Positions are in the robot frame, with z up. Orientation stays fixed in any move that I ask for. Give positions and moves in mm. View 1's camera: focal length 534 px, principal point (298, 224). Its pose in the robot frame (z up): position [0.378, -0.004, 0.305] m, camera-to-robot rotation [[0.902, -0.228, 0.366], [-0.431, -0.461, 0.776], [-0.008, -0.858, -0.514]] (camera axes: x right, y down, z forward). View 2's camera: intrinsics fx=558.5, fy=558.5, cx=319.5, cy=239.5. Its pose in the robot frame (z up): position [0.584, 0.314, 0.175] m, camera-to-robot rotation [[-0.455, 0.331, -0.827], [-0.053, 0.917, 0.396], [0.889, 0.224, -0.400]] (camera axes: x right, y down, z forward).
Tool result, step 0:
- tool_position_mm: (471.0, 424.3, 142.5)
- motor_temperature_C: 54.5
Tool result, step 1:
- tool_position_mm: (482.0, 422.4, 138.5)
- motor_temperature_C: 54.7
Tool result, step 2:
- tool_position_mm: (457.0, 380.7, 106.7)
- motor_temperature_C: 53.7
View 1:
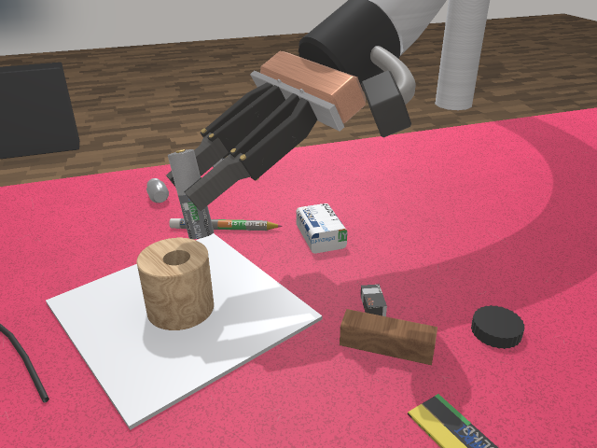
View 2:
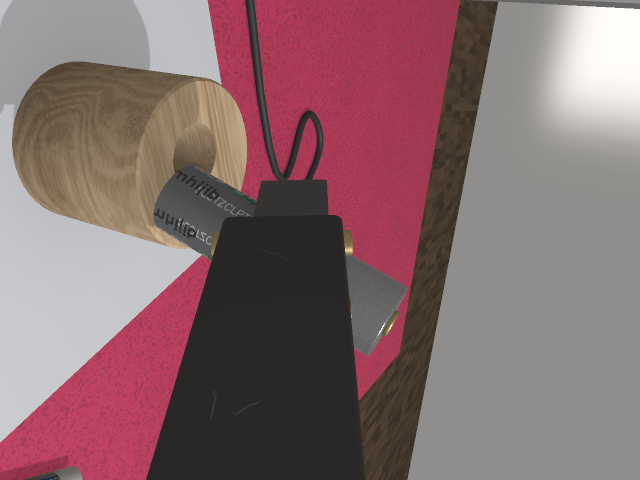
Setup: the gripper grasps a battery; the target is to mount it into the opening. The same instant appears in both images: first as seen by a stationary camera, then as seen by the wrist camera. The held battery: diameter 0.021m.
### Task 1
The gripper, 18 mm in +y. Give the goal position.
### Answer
(457.0, 398.7, 106.7)
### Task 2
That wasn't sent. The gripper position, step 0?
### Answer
(471.0, 424.3, 142.5)
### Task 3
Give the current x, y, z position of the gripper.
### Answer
(457.0, 380.7, 106.7)
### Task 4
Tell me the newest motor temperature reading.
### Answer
53.7 C
